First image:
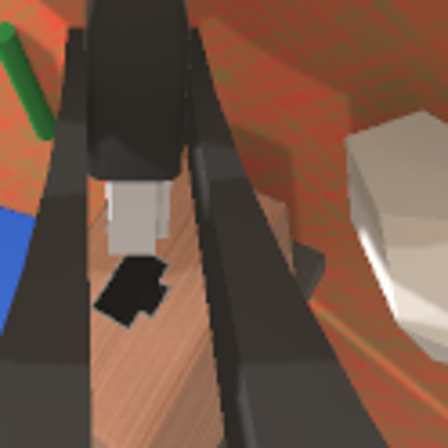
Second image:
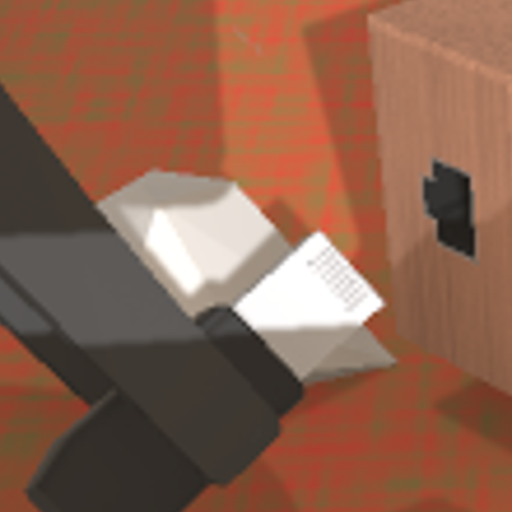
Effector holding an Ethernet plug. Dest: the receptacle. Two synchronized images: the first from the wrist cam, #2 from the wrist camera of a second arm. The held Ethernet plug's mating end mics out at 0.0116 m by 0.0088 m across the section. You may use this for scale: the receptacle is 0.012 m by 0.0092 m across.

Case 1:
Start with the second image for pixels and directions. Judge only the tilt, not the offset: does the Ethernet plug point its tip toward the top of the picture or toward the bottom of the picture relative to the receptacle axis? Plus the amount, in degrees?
up, 16 degrees

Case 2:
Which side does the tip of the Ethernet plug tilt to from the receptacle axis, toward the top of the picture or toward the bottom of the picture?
up

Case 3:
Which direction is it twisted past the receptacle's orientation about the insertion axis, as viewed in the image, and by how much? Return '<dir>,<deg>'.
counterclockwise,36

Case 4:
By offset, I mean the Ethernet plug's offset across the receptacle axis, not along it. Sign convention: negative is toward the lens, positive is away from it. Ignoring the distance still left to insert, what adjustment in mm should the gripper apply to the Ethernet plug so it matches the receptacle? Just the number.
-2.7

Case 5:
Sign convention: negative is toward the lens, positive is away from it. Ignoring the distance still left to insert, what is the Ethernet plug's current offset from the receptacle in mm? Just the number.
2.7

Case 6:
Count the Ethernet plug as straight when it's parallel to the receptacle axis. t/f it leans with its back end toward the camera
false

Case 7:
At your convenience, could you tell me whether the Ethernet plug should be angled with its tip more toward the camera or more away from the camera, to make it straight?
Away
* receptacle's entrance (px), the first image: (130, 285)
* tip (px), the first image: (129, 227)
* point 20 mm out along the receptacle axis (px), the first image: (107, 223)
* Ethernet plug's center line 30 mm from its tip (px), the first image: (135, 61)
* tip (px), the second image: (344, 269)
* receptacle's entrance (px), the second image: (454, 209)
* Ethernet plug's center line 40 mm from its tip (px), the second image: (94, 498)
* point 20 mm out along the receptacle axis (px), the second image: (327, 268)
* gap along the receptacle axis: 16.4 mm
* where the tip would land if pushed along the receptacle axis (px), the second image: (446, 221)
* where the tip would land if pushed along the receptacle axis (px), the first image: (146, 278)
